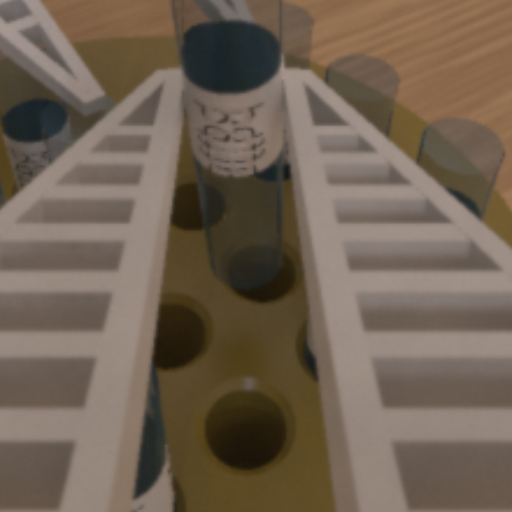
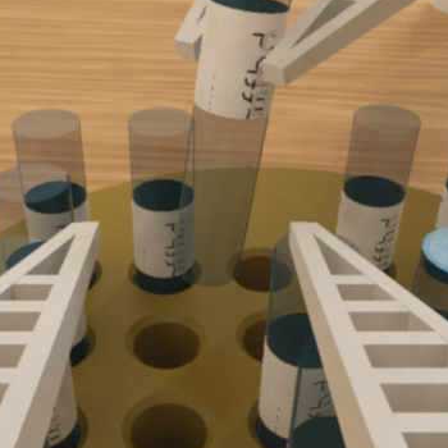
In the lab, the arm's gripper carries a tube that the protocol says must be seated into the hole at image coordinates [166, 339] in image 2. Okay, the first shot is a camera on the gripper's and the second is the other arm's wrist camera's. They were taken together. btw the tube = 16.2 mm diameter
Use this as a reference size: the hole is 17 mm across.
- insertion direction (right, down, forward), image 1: [0.00, 0.76, 0.66]
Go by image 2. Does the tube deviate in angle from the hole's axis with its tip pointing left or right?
left
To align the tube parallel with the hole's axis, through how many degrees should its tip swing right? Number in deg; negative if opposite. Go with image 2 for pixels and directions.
7
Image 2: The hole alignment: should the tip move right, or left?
left
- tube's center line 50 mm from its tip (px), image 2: [238, 66]
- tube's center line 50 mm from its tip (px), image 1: [234, 108]
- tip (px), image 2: [205, 269]
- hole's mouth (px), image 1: [261, 268]
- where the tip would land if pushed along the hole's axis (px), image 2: [203, 323]
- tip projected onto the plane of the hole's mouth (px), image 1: [244, 304]
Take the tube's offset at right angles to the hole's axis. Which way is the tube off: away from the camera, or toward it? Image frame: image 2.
away
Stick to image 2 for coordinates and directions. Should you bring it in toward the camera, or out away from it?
In toward the camera
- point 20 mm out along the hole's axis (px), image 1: [263, 214]
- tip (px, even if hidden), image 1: [245, 257]
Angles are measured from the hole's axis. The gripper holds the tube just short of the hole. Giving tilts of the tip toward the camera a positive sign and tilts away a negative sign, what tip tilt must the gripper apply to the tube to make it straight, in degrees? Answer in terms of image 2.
-5°
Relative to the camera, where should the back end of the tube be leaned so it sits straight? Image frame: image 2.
Toward the camera
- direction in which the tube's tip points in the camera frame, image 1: [0.05, 0.66, 0.75]
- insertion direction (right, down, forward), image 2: [-0.01, 0.80, 0.60]
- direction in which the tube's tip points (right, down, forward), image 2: [-0.13, 0.84, 0.52]
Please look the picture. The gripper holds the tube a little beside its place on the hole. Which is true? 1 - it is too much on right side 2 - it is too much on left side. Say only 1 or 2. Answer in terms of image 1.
2
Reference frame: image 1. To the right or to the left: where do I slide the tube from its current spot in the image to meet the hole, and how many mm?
To the right, 3.7 mm
